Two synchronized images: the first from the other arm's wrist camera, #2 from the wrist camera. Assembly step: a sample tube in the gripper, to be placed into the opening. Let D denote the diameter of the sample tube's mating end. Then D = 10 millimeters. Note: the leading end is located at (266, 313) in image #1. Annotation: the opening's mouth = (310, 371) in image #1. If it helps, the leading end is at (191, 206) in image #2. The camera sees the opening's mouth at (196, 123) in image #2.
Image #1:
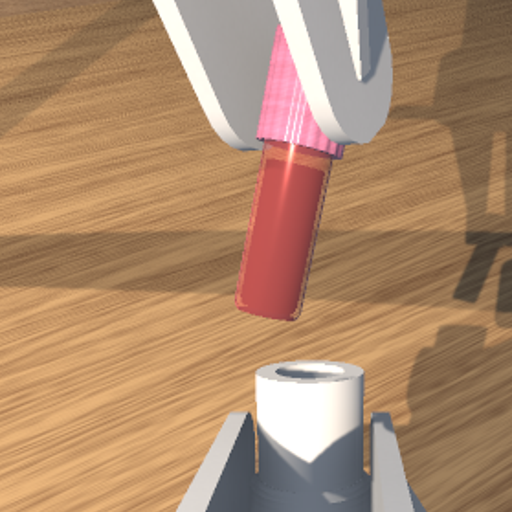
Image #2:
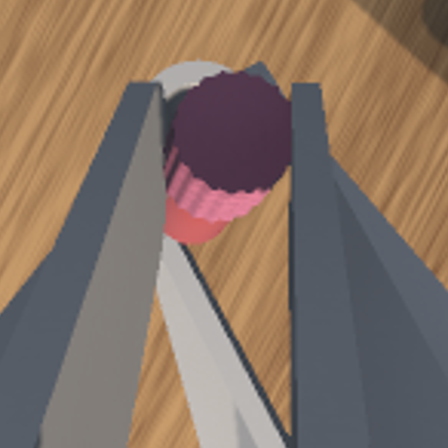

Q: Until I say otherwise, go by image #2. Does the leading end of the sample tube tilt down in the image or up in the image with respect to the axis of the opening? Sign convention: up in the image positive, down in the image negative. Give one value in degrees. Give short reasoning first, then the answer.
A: Leading end at (191, 206)
30 mm back along its center line: (223, 152)
If it were straight, that would be at (170, 184)
The difference has a component of 32.2 px up in the image
At about 9.57 px/mm, that's 32.2 / 9.57 = 3.4 mm
Its back end leans asin(3.4 / 30) = 7° that way, so its leading end points down in the image
Final answer: -7
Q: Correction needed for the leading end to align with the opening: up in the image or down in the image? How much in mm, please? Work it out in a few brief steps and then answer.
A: Leading end at (191, 206), opening at (196, 123)
Gap along the axis ≈ 11.2 mm
Pushed straight in, it lands at (197, 213)
Its miss has a component of 89.7 px down in the image
Scale that way ≈ 7.15 px/mm
Offset = 89.7 / 7.15 = 12.5 mm
Final answer: up, 12.5 mm
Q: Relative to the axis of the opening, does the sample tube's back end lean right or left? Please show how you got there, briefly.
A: Leading end at (191, 206)
30 mm back along its center line: (223, 152)
If it were straight, that would be at (170, 184)
The difference has a component of 52.3 px right
At about 9.55 px/mm, that's 52.3 / 9.55 = 5.5 mm
Its back end leans asin(5.5 / 30) = 11° that way, so its leading end points left
Final answer: right
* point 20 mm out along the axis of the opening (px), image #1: (308, 250)
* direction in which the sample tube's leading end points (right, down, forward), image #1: [-0.21, 0.96, 0.19]
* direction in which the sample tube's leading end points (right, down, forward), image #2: [-0.17, 0.34, 0.92]
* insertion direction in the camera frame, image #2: [0.01, 0.24, 0.97]
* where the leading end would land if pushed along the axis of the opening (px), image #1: (268, 386)
